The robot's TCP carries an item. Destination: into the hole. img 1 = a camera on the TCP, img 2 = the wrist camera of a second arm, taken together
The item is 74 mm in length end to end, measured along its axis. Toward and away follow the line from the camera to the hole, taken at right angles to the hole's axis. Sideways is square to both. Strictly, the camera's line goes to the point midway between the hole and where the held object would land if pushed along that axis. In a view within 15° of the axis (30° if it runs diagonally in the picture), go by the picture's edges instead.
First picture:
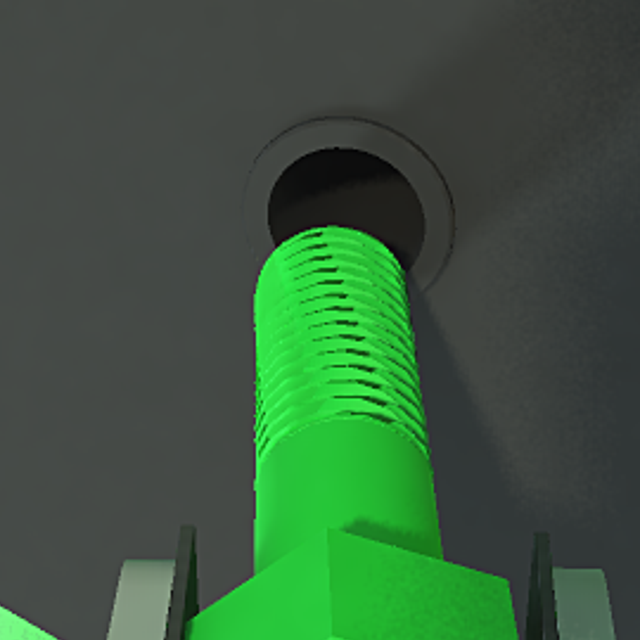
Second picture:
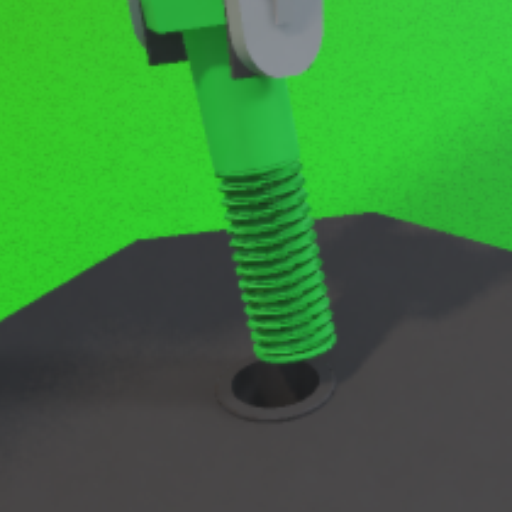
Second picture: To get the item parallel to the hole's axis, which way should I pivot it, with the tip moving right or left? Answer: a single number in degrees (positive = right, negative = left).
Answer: -6

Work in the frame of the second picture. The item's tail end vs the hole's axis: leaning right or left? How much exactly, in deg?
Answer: left, 6°

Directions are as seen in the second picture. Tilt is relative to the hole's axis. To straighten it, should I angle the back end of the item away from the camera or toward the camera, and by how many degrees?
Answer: Toward the camera, 13 degrees

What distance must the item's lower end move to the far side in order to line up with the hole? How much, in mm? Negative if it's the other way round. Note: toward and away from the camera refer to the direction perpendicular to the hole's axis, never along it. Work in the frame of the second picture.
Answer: -2.6

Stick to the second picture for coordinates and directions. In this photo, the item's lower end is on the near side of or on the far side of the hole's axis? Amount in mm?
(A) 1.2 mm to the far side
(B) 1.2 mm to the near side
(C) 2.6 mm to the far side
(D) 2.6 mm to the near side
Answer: C

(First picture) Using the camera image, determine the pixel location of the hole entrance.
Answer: [345, 221]

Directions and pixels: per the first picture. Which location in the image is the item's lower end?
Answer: [331, 290]

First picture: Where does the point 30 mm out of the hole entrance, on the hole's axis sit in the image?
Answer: [280, 360]

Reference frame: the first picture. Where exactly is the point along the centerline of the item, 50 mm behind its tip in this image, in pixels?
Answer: [351, 595]

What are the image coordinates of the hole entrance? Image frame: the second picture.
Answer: [275, 382]

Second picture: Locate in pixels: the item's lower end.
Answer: [296, 347]

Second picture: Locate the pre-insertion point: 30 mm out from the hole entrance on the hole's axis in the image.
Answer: [258, 240]

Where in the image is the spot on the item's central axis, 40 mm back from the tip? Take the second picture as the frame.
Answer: [251, 135]

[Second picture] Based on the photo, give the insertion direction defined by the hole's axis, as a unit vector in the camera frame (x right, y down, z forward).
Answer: [0.03, 0.78, 0.62]

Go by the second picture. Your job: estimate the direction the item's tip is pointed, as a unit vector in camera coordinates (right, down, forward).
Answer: [0.15, 0.88, 0.44]

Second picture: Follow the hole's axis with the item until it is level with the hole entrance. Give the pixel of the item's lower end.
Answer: [298, 372]

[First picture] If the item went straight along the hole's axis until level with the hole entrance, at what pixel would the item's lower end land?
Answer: [342, 266]
